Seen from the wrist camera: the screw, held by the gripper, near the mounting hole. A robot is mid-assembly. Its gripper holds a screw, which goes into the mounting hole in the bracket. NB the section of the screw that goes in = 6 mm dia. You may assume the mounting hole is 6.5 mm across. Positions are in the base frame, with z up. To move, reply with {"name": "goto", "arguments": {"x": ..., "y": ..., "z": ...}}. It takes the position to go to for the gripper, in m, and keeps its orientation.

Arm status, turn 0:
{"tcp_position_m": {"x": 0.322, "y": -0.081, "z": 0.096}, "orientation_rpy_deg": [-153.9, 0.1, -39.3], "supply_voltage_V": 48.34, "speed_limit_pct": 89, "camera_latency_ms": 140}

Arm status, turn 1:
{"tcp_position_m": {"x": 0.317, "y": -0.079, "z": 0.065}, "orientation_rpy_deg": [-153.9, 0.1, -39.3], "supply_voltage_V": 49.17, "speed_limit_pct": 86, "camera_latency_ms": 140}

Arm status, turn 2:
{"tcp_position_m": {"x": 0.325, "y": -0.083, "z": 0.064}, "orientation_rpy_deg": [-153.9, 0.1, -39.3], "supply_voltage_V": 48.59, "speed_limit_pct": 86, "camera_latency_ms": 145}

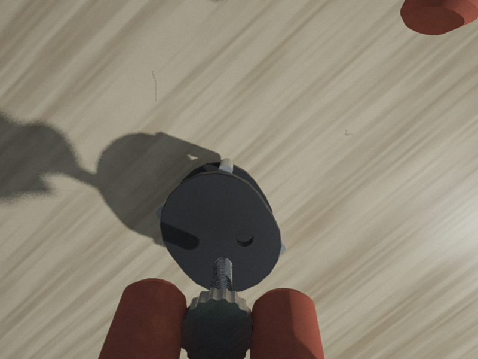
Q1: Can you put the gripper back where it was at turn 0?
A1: {"name": "goto", "arguments": {"x": 0.322, "y": -0.081, "z": 0.096}}

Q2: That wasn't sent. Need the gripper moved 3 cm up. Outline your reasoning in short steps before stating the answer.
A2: Now at {"x": 0.325, "y": -0.083, "z": 0.064}
Move by {"x": 0.000, "y": 0.000, "z": 0.030}
x: 0.325 + 0.000 = 0.325
y: -0.083 + 0.000 = -0.083
z: 0.064 + 0.030 = 0.094
Answer: {"name": "goto", "arguments": {"x": 0.325, "y": -0.083, "z": 0.094}}

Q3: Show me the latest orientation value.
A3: [-153.9, 0.1, -39.3]
